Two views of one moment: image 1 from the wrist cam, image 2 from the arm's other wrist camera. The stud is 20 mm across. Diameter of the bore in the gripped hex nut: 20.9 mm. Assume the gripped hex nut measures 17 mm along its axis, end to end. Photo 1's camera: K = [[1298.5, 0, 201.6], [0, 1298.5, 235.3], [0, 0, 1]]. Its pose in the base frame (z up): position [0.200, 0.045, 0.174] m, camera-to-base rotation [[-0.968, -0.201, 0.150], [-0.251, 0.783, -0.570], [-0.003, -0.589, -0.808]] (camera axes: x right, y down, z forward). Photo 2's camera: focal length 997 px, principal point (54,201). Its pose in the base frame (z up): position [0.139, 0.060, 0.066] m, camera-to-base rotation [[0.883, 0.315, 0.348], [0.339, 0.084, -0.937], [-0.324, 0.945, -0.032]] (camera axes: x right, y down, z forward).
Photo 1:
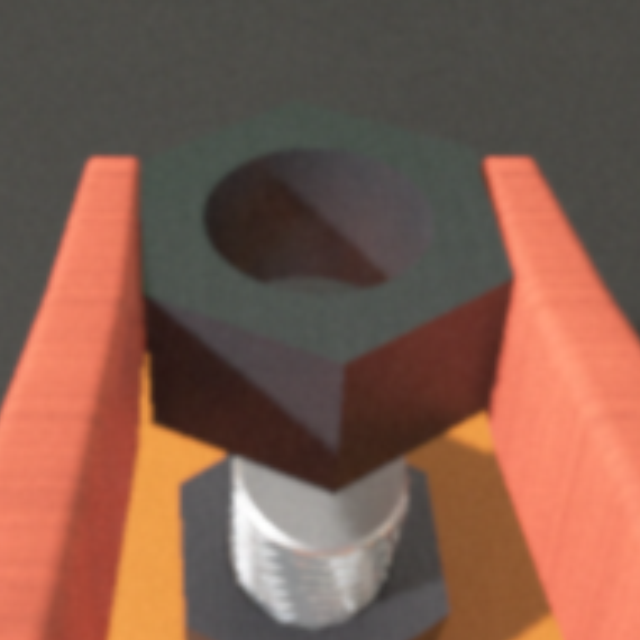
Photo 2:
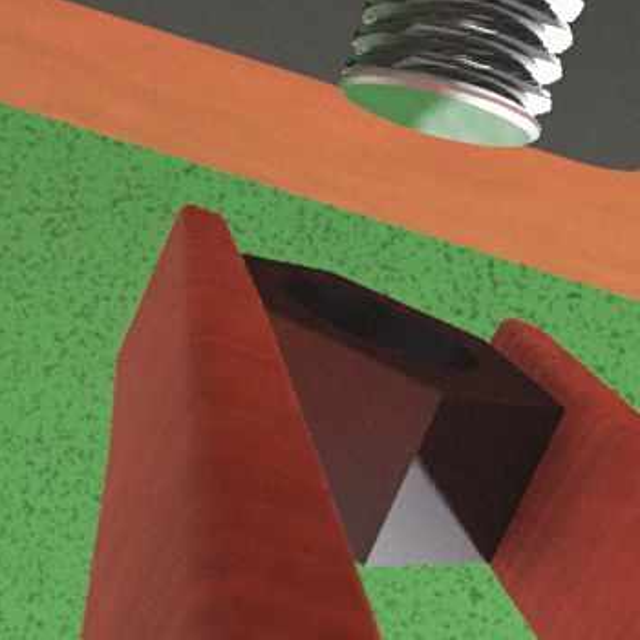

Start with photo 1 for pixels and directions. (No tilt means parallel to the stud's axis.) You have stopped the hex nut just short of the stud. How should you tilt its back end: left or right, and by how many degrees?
Right, 3.2°

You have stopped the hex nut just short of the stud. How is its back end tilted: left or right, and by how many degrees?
Left, 3.2°
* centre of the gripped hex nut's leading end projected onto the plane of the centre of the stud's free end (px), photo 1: (298,444)
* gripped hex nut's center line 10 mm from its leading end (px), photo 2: (339,407)
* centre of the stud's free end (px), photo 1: (322,469)
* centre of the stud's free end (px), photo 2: (433,116)
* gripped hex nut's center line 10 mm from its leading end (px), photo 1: (314,273)
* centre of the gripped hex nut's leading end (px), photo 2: (377,320)
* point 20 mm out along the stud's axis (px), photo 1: (336,379)
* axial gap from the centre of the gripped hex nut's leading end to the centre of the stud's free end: 21 mm
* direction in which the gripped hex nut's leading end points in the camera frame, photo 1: [0.02, 0.76, 0.65]

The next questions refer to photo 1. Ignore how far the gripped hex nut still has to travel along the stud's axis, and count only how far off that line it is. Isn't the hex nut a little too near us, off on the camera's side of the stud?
No

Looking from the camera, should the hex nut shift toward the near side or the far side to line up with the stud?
Near side

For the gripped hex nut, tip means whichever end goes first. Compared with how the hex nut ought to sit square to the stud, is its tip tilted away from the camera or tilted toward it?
Toward it

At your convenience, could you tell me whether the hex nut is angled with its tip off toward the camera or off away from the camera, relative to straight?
Toward
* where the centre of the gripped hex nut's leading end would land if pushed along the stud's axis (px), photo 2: (441,126)
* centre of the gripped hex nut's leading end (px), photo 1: (310,348)
